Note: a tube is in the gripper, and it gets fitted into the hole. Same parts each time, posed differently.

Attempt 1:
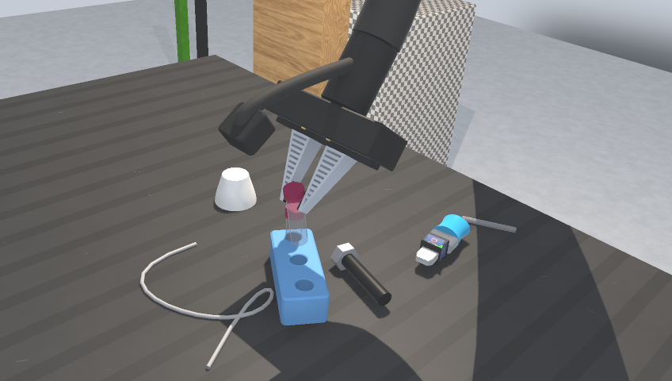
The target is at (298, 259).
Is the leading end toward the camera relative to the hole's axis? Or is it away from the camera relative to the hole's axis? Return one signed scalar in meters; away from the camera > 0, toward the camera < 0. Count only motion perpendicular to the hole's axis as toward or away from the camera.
-0.0025
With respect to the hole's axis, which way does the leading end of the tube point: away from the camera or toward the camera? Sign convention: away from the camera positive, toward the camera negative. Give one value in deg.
7
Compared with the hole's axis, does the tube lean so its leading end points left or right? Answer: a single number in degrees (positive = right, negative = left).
7
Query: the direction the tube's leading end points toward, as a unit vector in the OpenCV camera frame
[0.05, 0.79, 0.61]

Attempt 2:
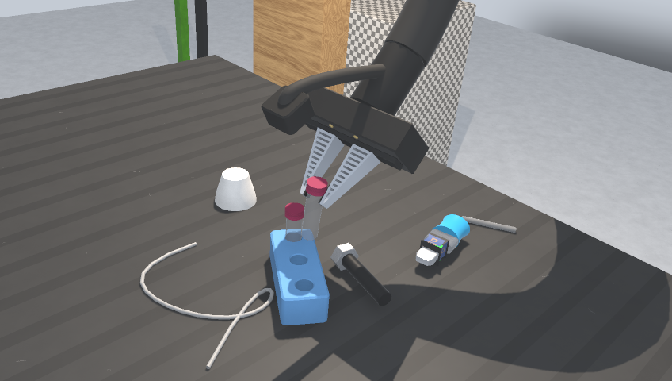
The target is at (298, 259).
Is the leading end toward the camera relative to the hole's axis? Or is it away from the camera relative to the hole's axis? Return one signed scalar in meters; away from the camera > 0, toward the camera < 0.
0.0129
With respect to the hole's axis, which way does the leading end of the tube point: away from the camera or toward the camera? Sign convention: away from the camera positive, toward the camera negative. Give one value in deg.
4
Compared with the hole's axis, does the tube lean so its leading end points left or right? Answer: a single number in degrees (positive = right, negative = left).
-4
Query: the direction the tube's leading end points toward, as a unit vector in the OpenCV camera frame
[-0.14, 0.81, 0.56]

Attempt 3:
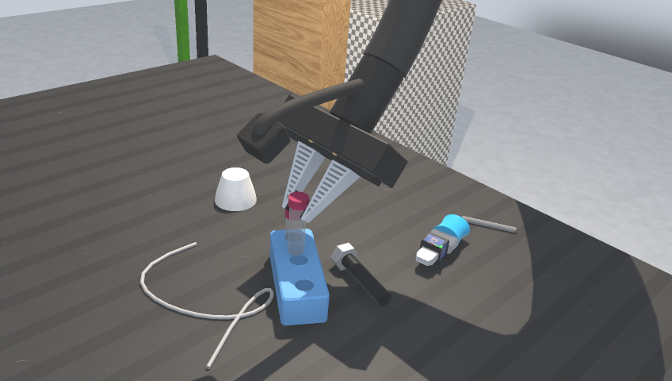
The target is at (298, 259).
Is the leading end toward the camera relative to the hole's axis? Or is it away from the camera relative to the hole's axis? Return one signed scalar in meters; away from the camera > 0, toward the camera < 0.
0.0137
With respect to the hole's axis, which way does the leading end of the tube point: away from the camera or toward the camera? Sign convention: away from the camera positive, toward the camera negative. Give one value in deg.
-1
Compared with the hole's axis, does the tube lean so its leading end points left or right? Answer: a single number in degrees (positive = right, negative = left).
0
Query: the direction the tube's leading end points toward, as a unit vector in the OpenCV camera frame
[-0.08, 0.86, 0.50]

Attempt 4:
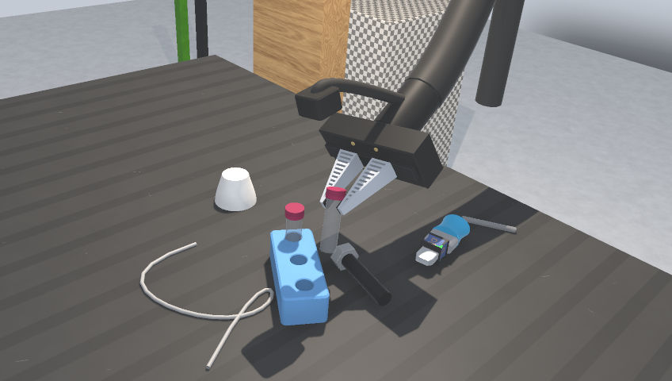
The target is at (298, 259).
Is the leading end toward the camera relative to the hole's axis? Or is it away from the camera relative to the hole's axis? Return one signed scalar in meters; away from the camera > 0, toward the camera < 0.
0.0117
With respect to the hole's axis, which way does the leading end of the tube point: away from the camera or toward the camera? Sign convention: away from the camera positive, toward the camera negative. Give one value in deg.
-18
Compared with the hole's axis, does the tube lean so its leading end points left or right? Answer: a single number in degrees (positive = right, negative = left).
-4
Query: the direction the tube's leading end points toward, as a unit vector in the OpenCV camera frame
[-0.14, 0.97, 0.21]

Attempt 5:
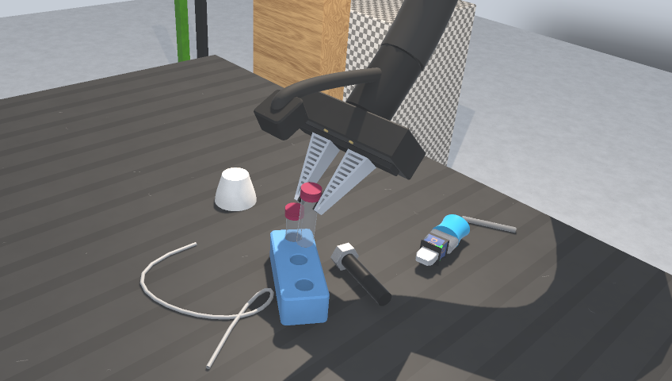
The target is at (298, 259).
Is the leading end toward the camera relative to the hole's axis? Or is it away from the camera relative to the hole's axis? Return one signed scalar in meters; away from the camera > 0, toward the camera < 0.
-0.0022
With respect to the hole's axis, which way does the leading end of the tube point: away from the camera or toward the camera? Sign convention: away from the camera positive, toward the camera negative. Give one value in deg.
3
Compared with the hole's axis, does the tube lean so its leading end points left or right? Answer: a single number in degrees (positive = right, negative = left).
-3
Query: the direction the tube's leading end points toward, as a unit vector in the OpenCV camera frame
[-0.13, 0.82, 0.56]

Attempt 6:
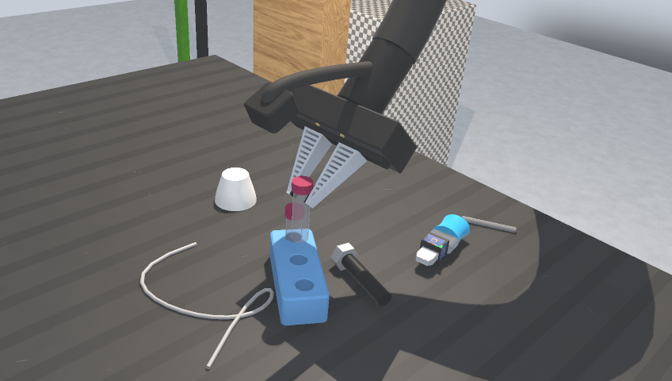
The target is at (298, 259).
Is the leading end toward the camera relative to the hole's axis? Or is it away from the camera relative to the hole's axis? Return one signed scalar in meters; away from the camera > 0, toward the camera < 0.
0.0000
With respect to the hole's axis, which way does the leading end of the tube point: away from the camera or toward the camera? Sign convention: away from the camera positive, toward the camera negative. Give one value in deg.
0
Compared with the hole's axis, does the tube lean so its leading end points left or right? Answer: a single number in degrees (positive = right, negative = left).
0
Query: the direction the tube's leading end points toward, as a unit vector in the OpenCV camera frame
[-0.07, 0.86, 0.51]

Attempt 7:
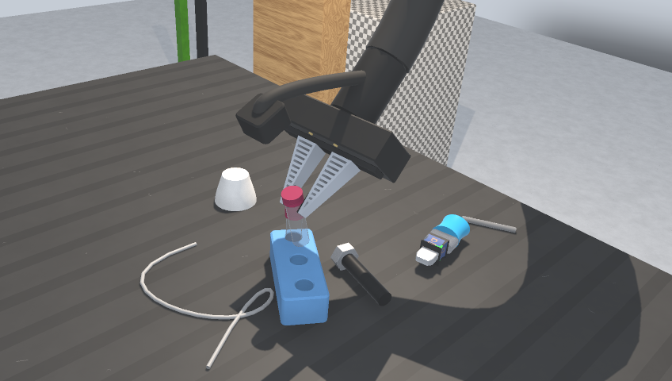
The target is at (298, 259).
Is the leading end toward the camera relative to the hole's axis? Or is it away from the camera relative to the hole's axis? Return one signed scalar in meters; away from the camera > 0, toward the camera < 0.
0.0015
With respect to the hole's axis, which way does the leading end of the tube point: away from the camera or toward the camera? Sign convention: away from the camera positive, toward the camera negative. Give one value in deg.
11
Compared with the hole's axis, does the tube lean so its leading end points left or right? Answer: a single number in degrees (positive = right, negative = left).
10
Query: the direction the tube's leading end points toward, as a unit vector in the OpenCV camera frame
[0.09, 0.74, 0.67]

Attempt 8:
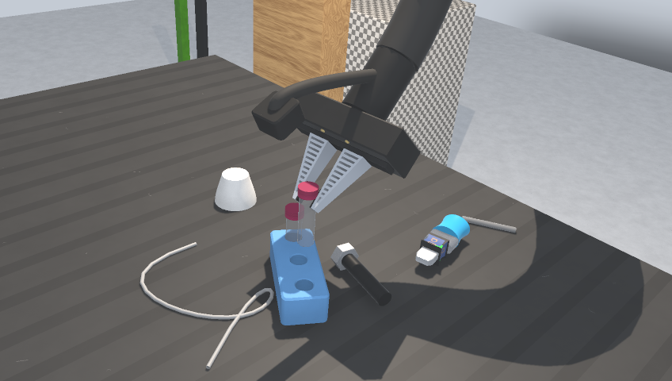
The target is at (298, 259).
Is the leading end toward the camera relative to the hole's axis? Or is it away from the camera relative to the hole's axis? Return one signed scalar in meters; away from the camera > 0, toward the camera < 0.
0.0074
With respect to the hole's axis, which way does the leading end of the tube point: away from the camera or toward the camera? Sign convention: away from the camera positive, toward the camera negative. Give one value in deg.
0
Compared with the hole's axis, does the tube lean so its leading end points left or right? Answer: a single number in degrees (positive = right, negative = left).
0
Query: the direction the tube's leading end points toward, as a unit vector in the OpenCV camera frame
[-0.07, 0.86, 0.51]
